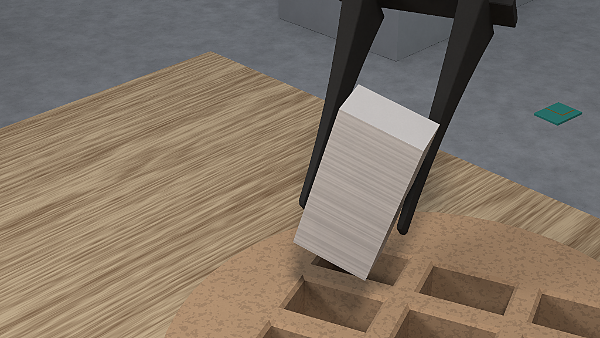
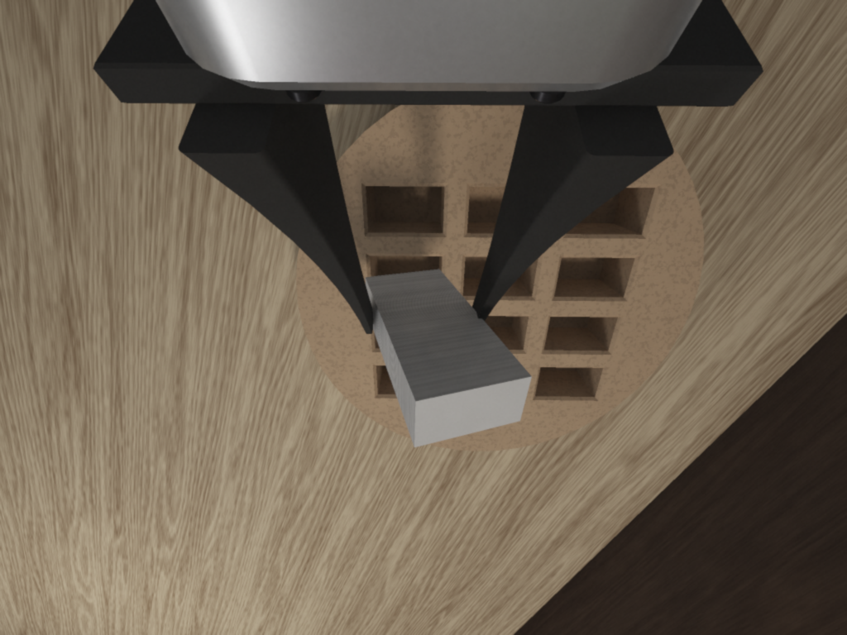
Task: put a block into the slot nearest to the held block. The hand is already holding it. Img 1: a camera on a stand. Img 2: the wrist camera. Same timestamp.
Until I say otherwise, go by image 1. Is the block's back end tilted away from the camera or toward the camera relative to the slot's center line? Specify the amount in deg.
toward, 13 deg

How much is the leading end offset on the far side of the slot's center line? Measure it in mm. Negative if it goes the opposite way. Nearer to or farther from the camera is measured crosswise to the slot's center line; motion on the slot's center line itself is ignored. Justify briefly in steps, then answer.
Image 1: leading end at (337, 247), slot at (333, 302)
Image 2: leading end at (403, 291), slot at (406, 277)
Let g be the gap along the axis, d the offset away from image 1's camera, and s the offset to the right in image 1
s ≈ 1.4 mm
In image 1 it looks 27.1 mm out along the axis: 0.78 g + 0.63 d = 27.1
In image 2 it looks 7.7 mm out along the axis: 0.34 g - 0.82 d - 0.47 s = 7.7
Solving: g = 32.2 mm, d = 3.2 mm
=> +3.2

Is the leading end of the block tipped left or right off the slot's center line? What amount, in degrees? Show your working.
Leading end at (337, 247)
50 mm back along its center line: (365, 178)
If it were straight, that would be at (339, 161)
The difference has a component of 26.3 px right
At about 2.14 px/mm, that's 26.3 / 2.14 = 12.3 mm
Its back end leans asin(12.3 / 50) = 14° that way, so its leading end points left
=> left, 14 deg
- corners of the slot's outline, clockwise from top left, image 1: (304, 277), (383, 299), (365, 329), (283, 306)
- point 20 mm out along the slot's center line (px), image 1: (334, 271)
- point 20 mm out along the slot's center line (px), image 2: (404, 288)
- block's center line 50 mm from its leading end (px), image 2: (434, 344)
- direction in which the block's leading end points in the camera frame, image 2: [-0.30, -0.51, 0.81]
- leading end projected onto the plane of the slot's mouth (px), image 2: (406, 272)
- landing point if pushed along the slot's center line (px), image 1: (336, 298)
